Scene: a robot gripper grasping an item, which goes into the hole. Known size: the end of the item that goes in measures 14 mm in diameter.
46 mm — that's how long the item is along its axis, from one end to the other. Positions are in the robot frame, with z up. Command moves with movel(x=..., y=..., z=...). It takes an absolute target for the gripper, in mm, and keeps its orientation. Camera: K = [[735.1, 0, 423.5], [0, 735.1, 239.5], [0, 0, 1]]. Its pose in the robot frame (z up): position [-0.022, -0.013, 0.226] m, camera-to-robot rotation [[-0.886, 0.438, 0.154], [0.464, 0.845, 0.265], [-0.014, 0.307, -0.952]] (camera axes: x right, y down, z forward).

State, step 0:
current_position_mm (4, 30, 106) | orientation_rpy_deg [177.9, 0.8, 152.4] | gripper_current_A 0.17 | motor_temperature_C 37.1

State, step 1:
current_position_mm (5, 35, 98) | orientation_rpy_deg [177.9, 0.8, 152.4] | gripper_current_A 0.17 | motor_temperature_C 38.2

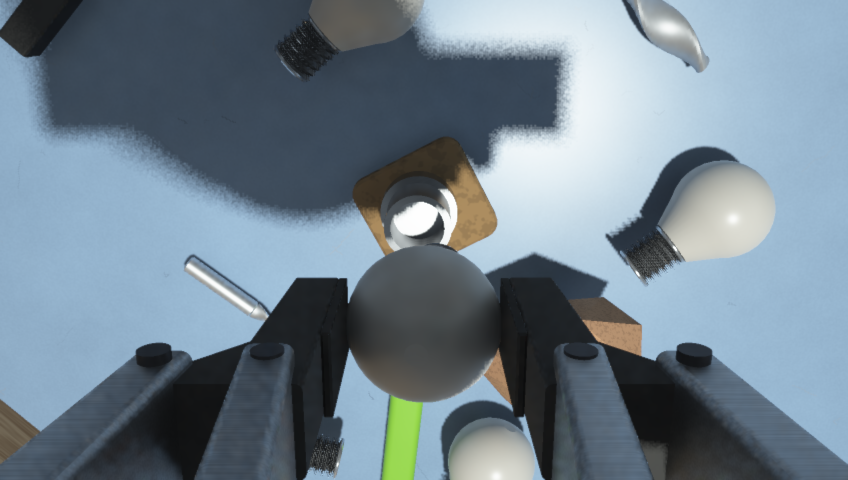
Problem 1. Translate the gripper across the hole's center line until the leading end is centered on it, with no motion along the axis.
movel(x=11, y=35, z=98)
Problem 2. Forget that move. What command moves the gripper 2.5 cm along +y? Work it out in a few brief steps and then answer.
Now at (5, 35, 98)
Move by (0, 25, 0)
x: 5 + 0 = 5
y: 35 + 25 = 60
z: 98 + 0 = 98
Answer: movel(x=5, y=60, z=98)
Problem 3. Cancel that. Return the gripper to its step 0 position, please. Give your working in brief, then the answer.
Now at (5, 35, 98)
Move by (-1, -5, 8)
x: 5 - 1 = 4
y: 35 - 5 = 30
z: 98 + 8 = 106
Answer: movel(x=4, y=30, z=106)
